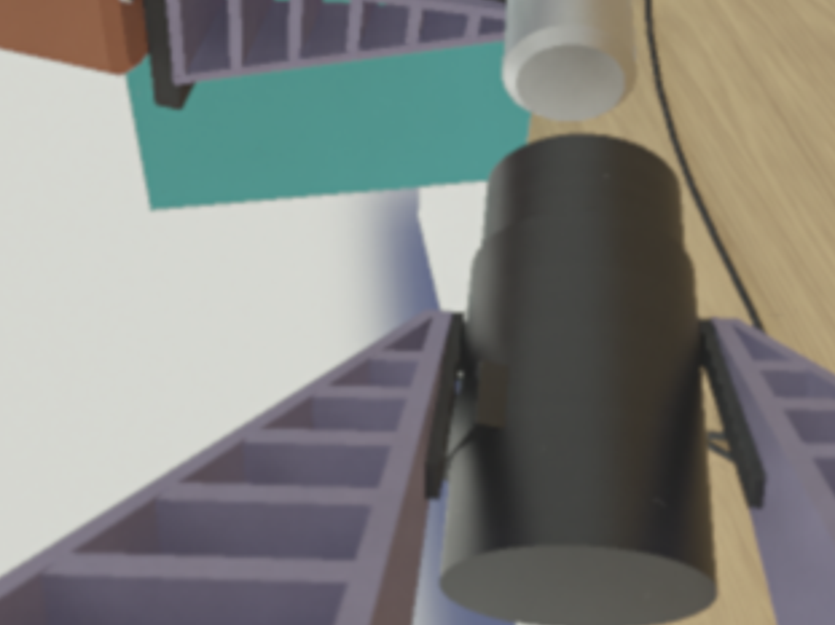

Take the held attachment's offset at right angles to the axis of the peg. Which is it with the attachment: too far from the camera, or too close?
Too far from the camera, 2 mm.
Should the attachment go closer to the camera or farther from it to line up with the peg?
Closer
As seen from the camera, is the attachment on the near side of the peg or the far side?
far
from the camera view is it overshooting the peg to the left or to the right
to the right
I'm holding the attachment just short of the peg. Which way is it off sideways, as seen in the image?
Right.
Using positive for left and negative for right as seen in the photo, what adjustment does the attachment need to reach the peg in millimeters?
+2 mm
